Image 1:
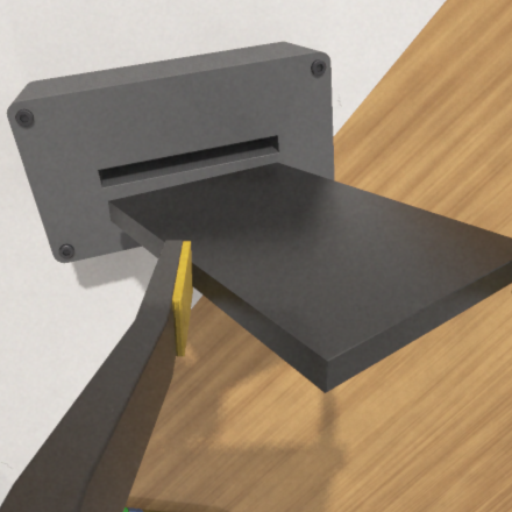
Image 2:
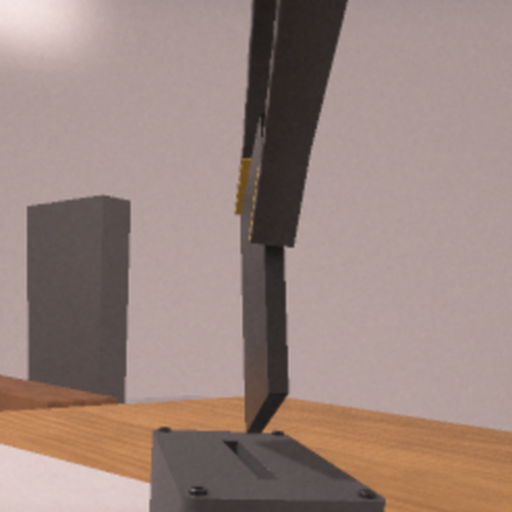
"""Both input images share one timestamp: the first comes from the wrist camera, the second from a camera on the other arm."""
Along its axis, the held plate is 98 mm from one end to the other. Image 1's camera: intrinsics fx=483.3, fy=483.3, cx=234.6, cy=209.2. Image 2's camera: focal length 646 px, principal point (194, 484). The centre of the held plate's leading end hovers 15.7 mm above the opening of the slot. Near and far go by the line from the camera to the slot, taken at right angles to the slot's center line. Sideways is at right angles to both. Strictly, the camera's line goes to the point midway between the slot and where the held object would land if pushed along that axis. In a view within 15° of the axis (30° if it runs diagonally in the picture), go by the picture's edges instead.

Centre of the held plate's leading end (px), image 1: (201, 188)
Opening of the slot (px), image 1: (192, 161)
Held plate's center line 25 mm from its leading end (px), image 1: (241, 207)
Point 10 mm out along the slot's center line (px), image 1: (196, 169)
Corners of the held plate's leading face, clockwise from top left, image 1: (107, 200), (276, 162), (276, 178), (110, 220)
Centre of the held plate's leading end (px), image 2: (264, 417)
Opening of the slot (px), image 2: (247, 457)
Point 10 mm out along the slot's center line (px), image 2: (249, 431)
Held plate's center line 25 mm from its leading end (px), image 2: (262, 353)
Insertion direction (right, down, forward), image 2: [-0.06, 0.97, 0.25]
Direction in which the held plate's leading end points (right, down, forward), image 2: [0.02, 0.99, -0.11]
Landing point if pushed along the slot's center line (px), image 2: (260, 457)
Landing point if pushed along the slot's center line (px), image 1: (194, 173)

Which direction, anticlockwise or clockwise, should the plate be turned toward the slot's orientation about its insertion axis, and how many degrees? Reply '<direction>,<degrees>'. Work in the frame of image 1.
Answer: anticlockwise,7

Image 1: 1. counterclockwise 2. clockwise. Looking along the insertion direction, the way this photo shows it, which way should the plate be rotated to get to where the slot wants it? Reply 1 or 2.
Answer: 1

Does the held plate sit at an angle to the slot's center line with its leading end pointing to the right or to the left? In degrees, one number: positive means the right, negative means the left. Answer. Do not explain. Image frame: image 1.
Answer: -20

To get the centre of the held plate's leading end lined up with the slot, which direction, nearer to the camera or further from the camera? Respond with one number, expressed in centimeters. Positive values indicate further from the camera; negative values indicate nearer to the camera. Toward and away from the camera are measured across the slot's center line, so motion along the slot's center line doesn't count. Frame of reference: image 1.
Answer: -0.5

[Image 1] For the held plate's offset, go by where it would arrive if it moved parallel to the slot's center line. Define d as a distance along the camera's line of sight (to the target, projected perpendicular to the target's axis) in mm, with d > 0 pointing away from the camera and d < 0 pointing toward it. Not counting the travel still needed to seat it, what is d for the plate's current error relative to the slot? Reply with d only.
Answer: 5
